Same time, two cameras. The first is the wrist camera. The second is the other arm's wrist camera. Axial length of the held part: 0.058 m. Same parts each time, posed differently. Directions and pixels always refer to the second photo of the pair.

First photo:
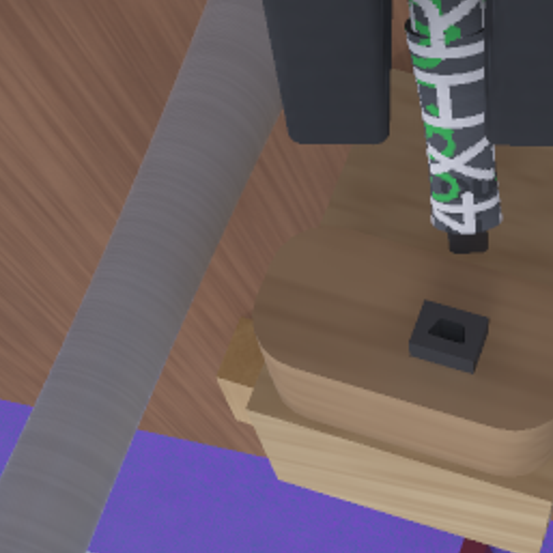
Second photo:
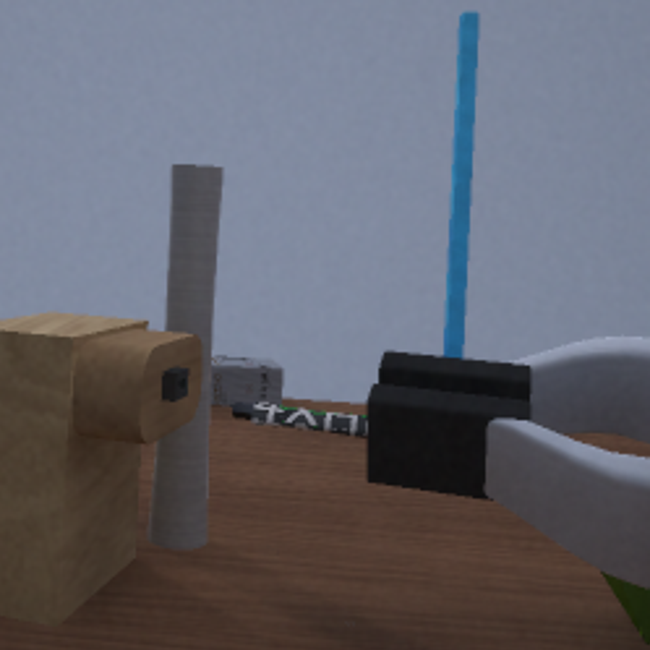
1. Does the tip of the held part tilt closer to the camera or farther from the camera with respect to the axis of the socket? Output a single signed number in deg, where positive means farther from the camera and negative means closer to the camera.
-5
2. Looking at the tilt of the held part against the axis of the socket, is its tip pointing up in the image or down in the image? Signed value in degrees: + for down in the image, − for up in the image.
0
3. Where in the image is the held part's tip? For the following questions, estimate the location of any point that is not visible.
[233, 410]
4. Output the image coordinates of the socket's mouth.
[182, 384]
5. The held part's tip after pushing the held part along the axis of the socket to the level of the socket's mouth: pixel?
[179, 404]
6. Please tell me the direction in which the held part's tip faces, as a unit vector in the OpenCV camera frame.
[-0.97, -0.07, 0.24]

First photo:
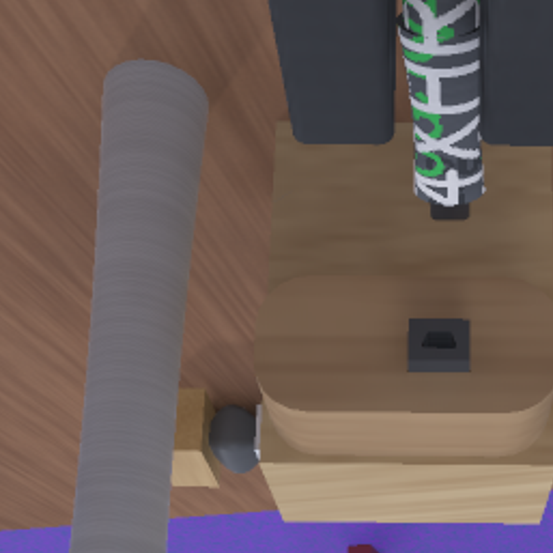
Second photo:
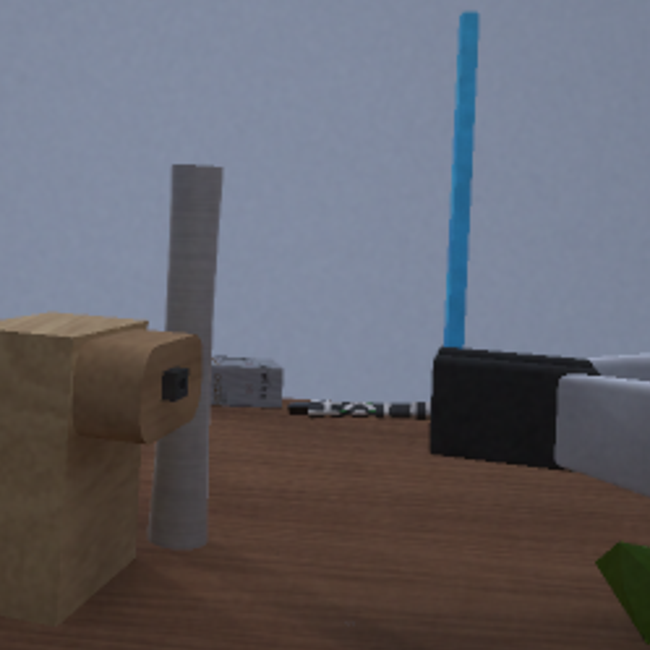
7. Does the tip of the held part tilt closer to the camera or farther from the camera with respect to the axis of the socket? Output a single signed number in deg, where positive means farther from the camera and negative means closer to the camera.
-1
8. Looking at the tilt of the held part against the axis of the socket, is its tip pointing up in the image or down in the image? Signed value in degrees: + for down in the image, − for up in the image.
5
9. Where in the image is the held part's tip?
[289, 409]
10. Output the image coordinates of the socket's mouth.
[182, 384]
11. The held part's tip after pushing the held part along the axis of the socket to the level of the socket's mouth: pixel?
[180, 396]
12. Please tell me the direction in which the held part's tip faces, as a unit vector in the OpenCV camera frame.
[-0.96, 0.04, 0.27]
